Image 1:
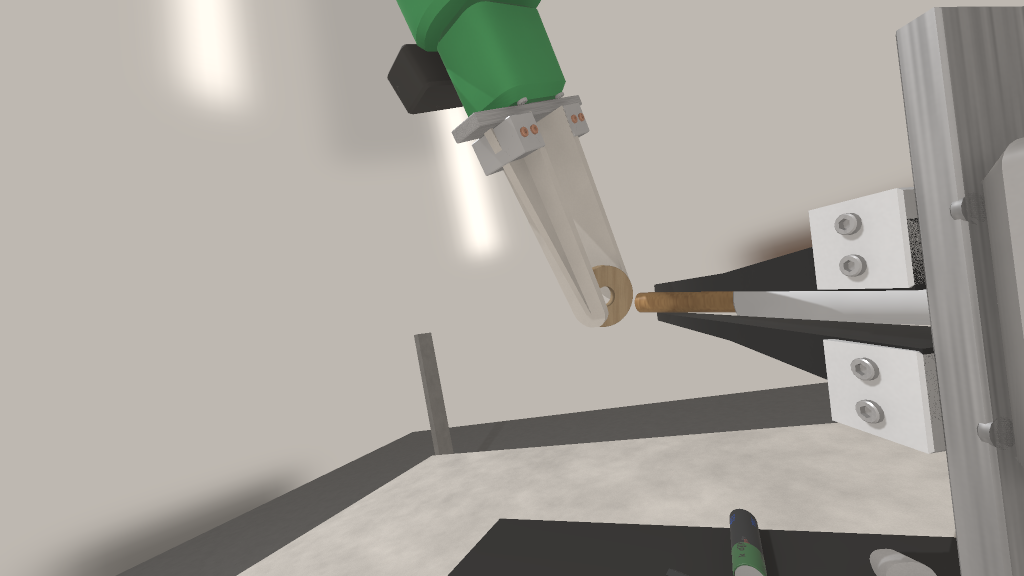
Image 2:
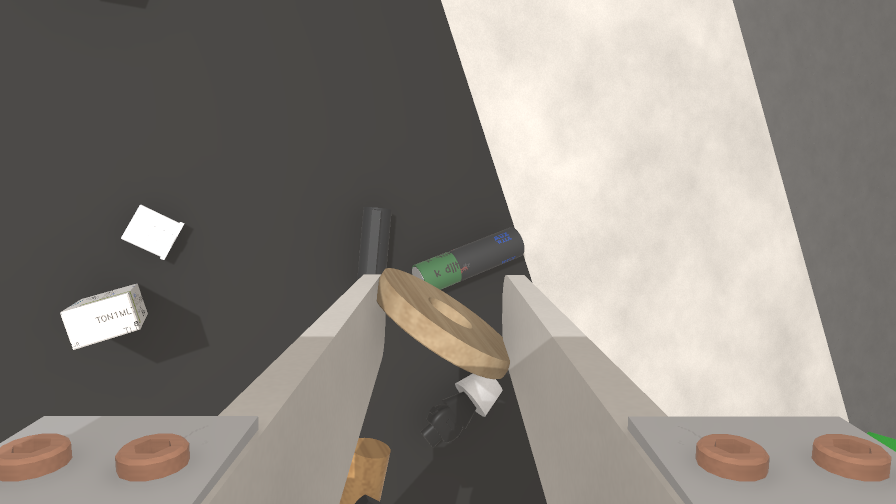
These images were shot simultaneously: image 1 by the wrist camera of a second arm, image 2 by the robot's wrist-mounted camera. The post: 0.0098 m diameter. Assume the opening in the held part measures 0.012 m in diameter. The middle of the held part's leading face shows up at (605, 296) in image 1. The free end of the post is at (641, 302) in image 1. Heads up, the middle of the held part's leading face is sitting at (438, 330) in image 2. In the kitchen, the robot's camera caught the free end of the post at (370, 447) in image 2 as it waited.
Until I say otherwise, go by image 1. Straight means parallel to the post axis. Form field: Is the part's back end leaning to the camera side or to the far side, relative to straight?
The back end leans 19° to the far side.

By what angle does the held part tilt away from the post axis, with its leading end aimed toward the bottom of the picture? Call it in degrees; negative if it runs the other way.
+10

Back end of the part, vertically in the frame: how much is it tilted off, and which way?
10°, up

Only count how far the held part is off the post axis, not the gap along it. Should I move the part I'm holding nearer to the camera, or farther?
I should move it nearer.

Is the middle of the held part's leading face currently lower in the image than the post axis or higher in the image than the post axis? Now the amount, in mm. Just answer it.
3.9 mm higher

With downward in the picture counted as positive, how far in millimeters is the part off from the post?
-3.9 mm
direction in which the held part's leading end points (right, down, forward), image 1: [0.24, 0.11, -0.97]
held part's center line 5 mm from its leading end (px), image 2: (450, 312)
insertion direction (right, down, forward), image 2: [-0.21, 0.97, 0.13]
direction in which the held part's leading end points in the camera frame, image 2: [-0.55, 0.83, 0.12]
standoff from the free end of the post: 30.7 mm
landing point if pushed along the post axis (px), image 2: (411, 454)
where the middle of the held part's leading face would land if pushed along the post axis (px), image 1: (652, 294)
